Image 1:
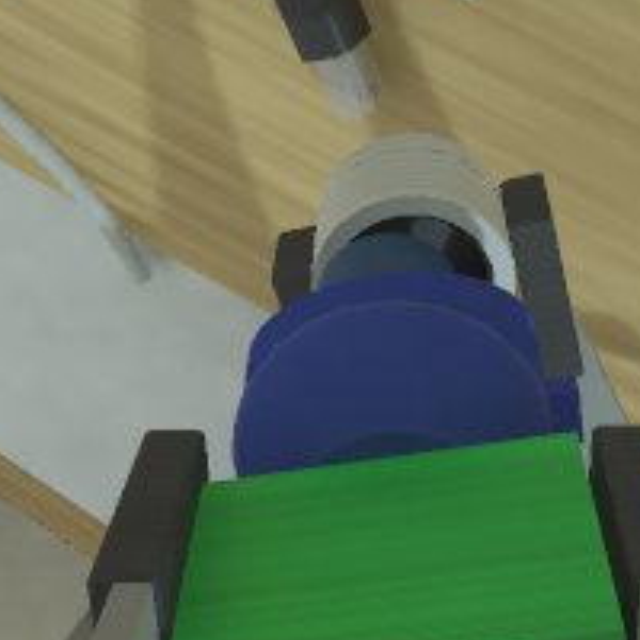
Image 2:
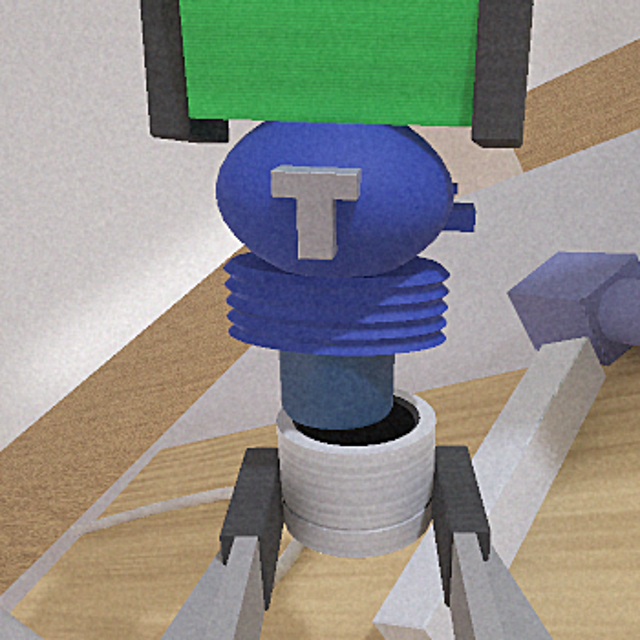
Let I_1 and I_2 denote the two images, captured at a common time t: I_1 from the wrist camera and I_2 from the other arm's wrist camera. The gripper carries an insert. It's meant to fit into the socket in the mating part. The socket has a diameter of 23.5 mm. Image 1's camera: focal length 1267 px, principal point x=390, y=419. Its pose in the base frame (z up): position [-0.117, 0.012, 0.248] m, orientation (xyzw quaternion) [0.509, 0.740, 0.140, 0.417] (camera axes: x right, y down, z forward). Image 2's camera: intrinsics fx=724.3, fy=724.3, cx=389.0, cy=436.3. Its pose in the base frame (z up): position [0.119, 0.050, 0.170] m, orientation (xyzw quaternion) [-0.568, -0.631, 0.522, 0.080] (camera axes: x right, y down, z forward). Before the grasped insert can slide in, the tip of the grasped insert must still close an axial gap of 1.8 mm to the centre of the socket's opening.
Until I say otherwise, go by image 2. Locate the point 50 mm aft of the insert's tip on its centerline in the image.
x=335, y=135
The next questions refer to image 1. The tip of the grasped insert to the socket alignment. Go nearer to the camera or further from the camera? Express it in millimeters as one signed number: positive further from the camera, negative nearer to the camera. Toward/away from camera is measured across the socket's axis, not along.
0
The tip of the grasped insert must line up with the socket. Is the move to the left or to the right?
Right
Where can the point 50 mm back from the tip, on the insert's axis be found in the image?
x=395, y=495
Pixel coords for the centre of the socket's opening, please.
x=413, y=288
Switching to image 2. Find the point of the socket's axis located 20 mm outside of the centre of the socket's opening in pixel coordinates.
x=354, y=319
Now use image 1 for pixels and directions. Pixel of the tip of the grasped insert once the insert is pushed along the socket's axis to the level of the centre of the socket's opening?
x=388, y=289
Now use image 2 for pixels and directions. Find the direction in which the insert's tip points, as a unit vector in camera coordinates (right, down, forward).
[-0.03, 0.89, 0.45]
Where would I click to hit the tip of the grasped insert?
x=337, y=406
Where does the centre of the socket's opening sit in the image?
x=356, y=416
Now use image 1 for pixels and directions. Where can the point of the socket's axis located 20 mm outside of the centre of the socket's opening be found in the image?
x=415, y=358
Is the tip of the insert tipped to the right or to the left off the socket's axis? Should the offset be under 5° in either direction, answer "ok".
ok
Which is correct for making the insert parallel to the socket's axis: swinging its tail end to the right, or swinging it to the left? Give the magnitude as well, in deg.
Left, 1°
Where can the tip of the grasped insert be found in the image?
x=388, y=294
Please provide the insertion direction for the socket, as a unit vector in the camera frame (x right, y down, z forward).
[0.00, -0.59, 0.81]
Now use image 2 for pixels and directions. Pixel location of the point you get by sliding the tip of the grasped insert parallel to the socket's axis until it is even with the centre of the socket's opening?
x=337, y=414
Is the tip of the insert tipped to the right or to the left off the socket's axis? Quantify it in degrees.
Left, 1°
